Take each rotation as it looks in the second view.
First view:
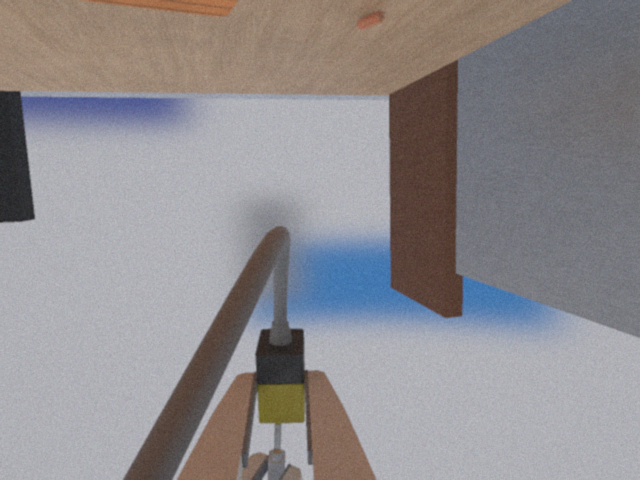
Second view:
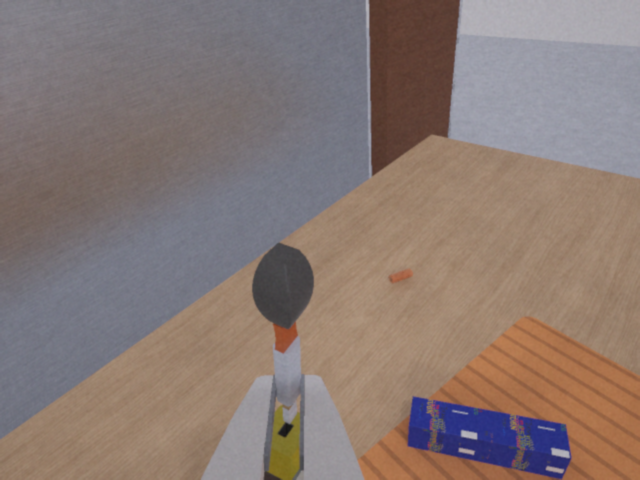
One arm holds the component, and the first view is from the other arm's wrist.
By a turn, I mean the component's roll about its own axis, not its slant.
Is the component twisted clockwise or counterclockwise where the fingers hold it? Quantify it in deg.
Clockwise, 31.2°

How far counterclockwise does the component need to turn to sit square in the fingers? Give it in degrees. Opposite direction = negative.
31.2
